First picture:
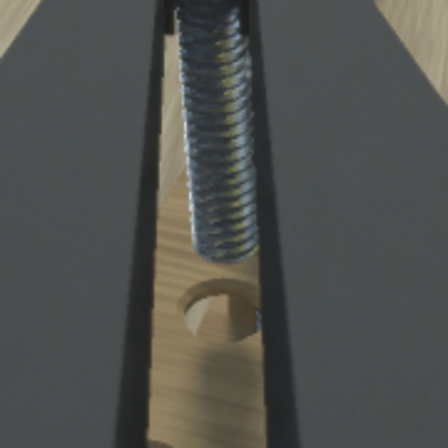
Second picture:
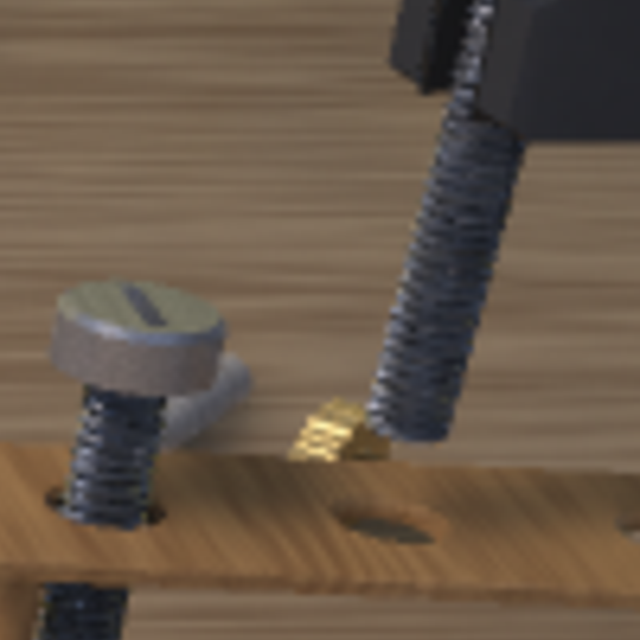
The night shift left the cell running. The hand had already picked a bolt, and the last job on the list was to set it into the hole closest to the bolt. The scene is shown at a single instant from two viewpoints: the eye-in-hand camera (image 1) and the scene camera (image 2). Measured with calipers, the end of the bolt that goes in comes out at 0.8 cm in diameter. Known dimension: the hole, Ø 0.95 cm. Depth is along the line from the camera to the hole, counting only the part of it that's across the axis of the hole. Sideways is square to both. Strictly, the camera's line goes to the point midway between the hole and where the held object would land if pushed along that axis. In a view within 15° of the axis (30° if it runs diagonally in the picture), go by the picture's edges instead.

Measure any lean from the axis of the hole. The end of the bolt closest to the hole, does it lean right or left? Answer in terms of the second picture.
It leans left.

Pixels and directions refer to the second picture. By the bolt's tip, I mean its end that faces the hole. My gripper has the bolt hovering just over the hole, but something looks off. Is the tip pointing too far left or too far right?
Too far left.

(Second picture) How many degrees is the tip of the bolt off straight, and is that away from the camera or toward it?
3°, away from the camera
